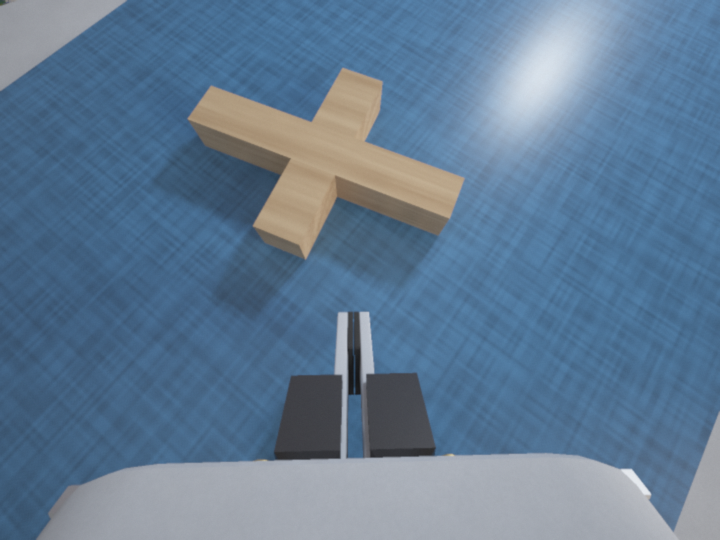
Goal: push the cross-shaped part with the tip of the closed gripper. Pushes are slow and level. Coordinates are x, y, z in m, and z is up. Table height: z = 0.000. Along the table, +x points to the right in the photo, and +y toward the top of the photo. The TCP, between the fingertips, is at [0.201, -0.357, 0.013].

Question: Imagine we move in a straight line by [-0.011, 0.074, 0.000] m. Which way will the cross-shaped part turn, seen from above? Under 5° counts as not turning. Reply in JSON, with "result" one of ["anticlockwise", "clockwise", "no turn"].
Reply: {"result": "no turn"}

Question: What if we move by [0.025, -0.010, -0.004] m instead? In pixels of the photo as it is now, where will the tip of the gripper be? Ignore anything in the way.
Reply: [419, 360]
